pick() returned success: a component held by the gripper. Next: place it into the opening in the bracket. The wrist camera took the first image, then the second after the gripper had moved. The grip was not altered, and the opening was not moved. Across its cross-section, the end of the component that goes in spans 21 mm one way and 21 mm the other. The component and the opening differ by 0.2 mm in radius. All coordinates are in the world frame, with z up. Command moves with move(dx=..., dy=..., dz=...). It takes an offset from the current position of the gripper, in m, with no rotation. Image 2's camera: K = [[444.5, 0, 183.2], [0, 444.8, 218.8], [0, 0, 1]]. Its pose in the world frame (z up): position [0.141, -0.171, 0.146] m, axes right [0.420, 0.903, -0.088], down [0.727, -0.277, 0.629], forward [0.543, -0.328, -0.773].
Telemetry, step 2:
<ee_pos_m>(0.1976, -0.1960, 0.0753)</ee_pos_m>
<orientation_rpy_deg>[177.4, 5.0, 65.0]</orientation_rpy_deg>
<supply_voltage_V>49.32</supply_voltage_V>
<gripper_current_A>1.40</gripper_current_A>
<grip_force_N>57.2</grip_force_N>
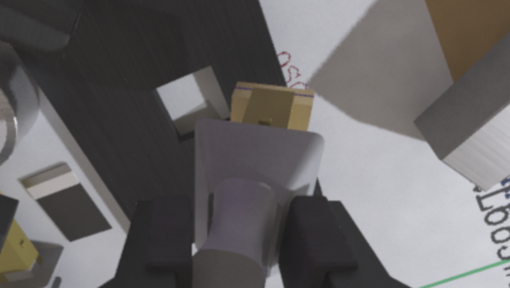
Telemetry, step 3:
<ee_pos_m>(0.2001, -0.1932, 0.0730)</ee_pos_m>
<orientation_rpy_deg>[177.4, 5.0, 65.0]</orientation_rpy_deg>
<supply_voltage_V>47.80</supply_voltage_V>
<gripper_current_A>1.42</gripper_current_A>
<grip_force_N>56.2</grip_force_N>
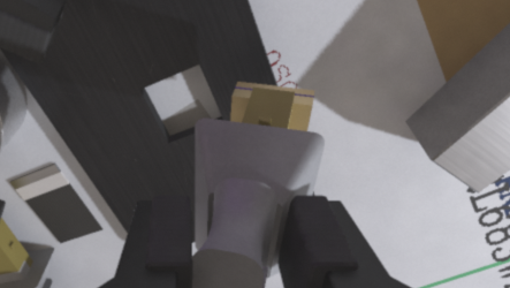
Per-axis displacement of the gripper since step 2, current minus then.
(0.0025, 0.0028, -0.0023)
